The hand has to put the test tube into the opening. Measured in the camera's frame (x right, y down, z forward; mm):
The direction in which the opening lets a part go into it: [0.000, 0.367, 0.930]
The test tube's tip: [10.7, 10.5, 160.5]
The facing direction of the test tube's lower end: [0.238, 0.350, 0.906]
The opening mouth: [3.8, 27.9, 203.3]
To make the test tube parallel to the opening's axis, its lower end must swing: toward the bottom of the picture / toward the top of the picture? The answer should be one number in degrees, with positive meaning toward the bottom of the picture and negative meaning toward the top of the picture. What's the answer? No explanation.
0.4

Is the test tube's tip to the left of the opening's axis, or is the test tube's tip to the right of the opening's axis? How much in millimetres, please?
6.9 mm right

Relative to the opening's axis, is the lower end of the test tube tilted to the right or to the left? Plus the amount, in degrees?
13.8 deg right
